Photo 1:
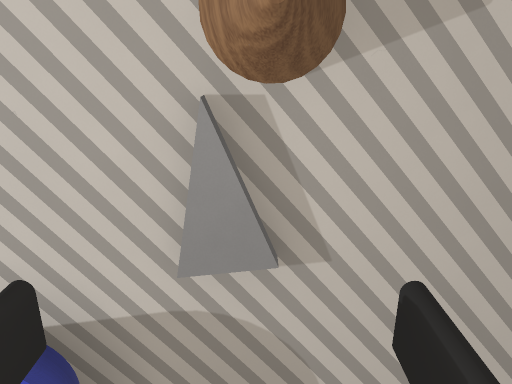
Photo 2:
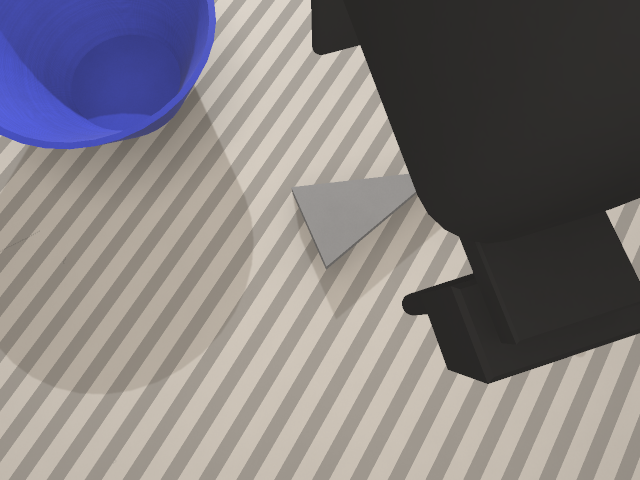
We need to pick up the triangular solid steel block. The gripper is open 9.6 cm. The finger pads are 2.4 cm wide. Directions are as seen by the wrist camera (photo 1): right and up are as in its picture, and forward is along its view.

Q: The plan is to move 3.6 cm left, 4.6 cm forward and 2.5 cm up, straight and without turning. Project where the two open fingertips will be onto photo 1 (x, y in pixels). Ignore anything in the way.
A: [18, 213] and [260, 214]

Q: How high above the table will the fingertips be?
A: 3.3 cm

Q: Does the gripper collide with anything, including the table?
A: No

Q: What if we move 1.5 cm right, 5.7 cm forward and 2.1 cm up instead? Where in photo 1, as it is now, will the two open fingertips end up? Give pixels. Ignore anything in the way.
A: [153, 221] and [379, 221]

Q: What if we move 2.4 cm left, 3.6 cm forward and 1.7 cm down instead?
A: [33, 328] and [292, 328]

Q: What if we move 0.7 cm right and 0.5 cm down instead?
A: [71, 330] and [420, 331]

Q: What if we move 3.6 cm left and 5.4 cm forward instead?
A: [28, 272] and [259, 273]

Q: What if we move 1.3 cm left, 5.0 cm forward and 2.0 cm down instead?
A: [80, 324] and [316, 325]

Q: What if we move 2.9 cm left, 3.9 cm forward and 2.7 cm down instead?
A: [24, 351] and [278, 352]
